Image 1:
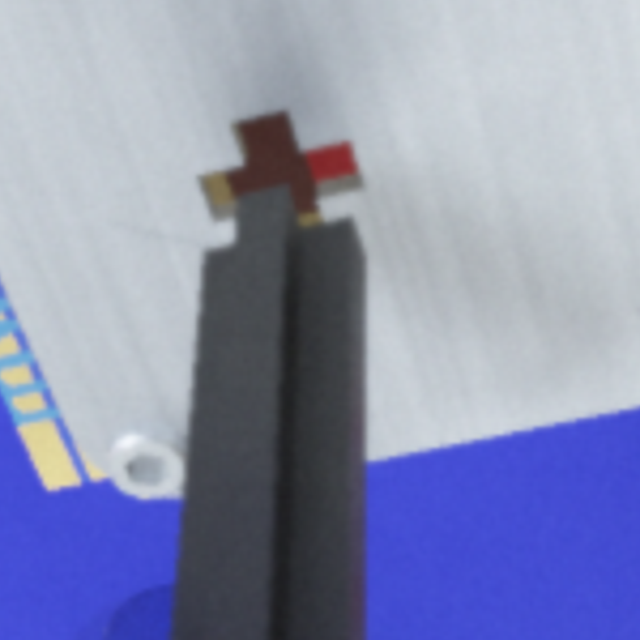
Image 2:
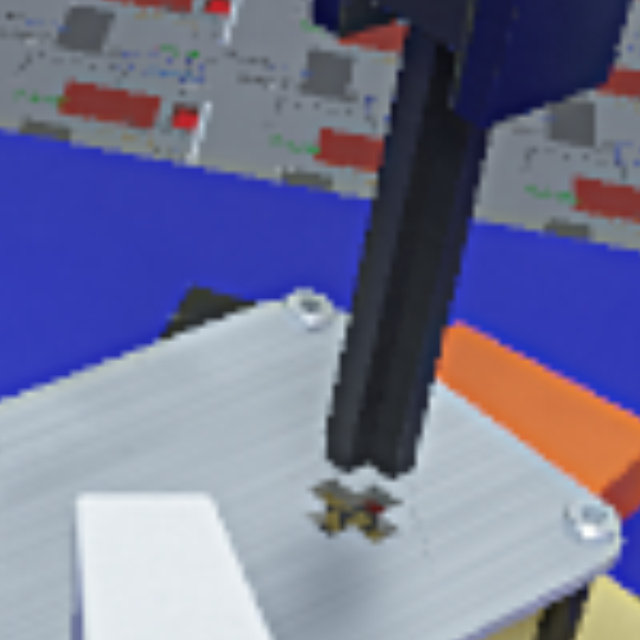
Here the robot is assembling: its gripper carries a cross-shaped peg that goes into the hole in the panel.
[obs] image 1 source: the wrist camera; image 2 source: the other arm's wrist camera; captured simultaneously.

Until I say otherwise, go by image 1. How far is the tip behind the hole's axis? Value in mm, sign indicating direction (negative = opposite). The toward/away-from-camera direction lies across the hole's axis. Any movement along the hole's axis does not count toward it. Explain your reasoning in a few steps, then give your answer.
Image 1: tip at (284, 253), hole at (280, 182)
Image 2: tip at (368, 451), hole at (354, 510)
Let g be the gap along the axis, d the offset away from image 1's camera, and s the offset to the right in image 1
s ≈ 0.5 mm
In image 1 it looks 5.0 mm out along the axis: 0.55 g + 0.83 d = 5.0
In image 2 it looks 7.0 mm out along the axis: 0.79 g + 0.33 d + 0.51 s = 7.0
Solving: g = 8.3 mm, d = 0.5 mm
Final answer: 0.5

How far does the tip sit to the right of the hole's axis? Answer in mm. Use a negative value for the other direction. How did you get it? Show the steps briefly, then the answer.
Tip at (284, 253), hole at (280, 182)
Gap along the axis ≈ 8.3 mm
Pushed straight in, it lands at (287, 188)
Its miss has a component of 6.8 px to the right
Scale that way ≈ 13.44 px/mm
Offset = 6.8 / 13.44 = 0.5 mm
Final answer: 0.5

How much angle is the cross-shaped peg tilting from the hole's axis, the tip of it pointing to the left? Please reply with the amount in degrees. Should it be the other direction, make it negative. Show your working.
Tip at (284, 253)
30 mm back along its center line: (272, 533)
If it were straight, that would be at (272, 533)
The difference has a component of 0.0 px to the right
At about 15.99 px/mm, that's 0.0 / 15.99 = 0.0 mm
Its back end leans asin(0.0 / 30) = 0° that way
Final answer: 0

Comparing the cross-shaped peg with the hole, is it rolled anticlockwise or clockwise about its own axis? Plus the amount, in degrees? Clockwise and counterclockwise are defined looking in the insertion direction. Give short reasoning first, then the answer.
Across its tip, its midline runs from (210, 270) to (359, 235)
Matched to the hole, that would run from (210, 270) to (359, 236)
So it's rolled about 1° anticlockwise
Final answer: 1° anticlockwise

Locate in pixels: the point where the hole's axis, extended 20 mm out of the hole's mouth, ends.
(273, 347)

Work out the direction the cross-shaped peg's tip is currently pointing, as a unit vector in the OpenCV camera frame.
[0.04, -0.69, 0.73]

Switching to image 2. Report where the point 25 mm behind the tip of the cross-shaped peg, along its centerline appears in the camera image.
(408, 272)

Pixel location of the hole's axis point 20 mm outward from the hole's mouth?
(384, 372)

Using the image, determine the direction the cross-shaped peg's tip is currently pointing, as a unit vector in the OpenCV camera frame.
[-0.10, 0.85, 0.52]

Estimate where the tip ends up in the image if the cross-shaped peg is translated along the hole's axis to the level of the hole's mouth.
(355, 506)

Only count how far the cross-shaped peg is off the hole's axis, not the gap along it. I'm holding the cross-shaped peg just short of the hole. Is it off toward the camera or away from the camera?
It's off away from the camera.
